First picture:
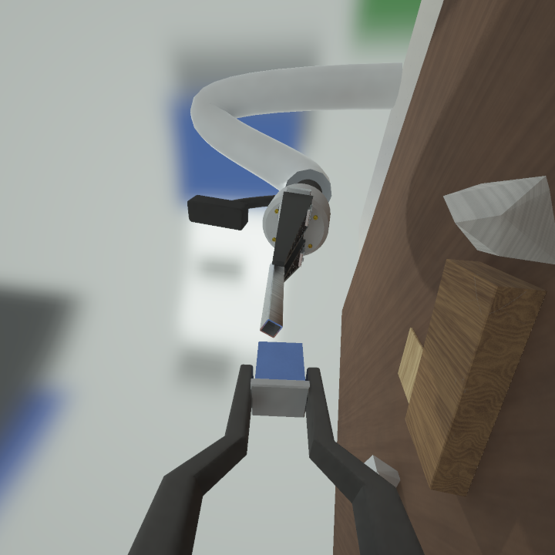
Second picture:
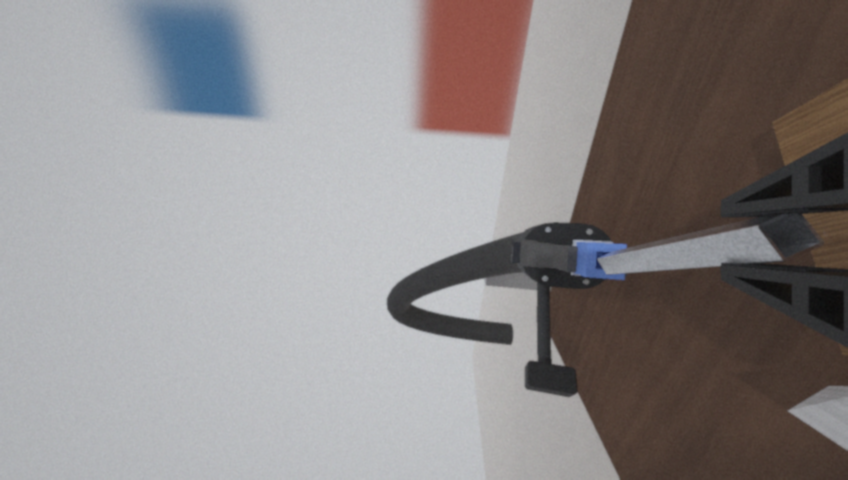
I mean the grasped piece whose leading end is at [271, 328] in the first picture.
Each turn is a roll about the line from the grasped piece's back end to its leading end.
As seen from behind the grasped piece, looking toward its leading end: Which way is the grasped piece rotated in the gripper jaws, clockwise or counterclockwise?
Counterclockwise
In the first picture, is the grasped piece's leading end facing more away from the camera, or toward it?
Toward
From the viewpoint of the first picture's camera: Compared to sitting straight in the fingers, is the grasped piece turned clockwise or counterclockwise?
Clockwise
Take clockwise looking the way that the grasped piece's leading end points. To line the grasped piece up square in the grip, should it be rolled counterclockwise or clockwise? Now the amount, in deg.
Clockwise, 26.7°
